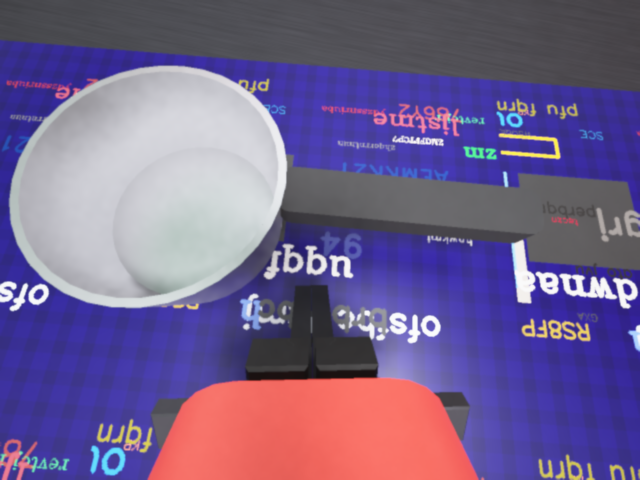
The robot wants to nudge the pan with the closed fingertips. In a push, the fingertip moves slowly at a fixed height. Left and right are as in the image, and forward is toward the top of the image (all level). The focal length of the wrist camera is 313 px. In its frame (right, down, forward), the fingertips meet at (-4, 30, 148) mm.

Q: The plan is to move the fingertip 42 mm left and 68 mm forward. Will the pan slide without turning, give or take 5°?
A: No.

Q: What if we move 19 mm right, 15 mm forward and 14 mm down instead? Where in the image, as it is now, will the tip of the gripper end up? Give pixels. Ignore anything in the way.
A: (348, 276)

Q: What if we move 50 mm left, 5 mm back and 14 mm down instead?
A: (213, 315)
